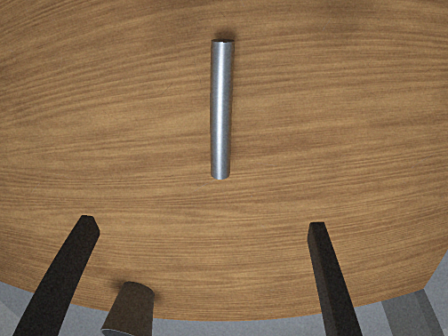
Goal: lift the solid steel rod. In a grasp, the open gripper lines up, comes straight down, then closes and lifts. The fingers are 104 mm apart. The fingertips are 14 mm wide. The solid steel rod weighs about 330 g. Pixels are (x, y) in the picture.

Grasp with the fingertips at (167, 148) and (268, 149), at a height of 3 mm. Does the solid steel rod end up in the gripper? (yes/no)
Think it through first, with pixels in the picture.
Way in: clear.
The fingers overlap it by 17 mm from their tips.
Width at the pads: 20 mm
Once gripped, the pads press on it head-on.
Weight: about 330 g
Center of mass: (220, 114), 42 mm horizontally from the middle of where it's gripped
The pads can hold that.
Answer: yes
